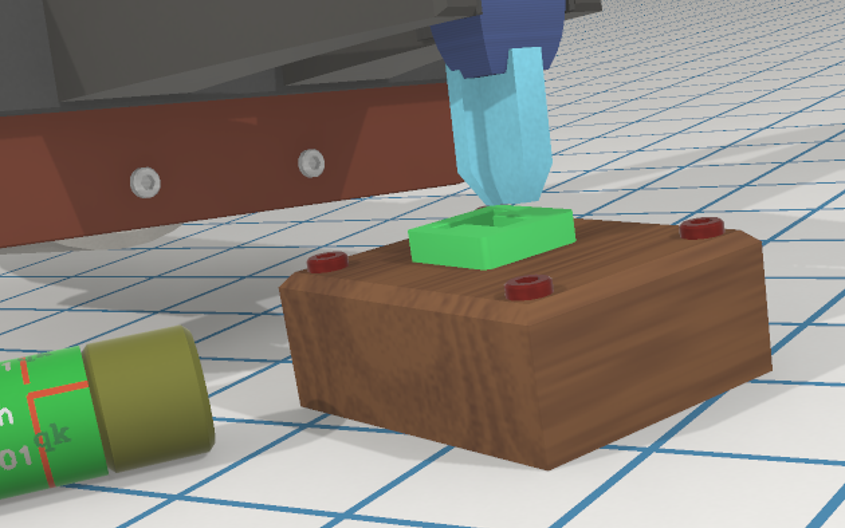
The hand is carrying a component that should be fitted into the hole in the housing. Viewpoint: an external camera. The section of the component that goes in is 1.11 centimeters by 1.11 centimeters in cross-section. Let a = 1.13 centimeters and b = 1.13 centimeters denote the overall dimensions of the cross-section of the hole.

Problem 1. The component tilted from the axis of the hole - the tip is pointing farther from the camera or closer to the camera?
closer
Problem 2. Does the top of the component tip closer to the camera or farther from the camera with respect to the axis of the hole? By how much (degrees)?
farther, 7.3°
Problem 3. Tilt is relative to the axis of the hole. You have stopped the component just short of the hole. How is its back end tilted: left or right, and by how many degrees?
Right, 1.6°
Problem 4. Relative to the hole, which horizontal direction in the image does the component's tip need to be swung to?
Right
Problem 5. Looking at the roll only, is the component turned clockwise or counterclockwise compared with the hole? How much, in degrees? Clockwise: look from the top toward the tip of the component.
clockwise, 2.5°
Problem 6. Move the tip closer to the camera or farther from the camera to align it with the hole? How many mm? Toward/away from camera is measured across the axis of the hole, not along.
farther, 0.5 mm
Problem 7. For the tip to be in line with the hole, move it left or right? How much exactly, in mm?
left, 4.2 mm
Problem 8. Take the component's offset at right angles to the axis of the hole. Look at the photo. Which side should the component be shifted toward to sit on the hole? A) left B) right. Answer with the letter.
A
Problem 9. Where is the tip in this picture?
(517, 202)
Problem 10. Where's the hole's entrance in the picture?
(489, 220)
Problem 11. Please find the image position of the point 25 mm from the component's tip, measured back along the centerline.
(497, 18)
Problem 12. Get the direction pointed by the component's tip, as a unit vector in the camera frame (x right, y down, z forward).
[0.11, 0.98, 0.18]
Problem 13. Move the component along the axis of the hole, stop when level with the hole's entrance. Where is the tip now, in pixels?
(519, 216)
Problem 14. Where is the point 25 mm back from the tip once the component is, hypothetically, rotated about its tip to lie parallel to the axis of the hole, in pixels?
(492, 18)
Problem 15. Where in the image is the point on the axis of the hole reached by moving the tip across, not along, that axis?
(487, 206)
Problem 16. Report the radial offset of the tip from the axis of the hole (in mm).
4.2 mm
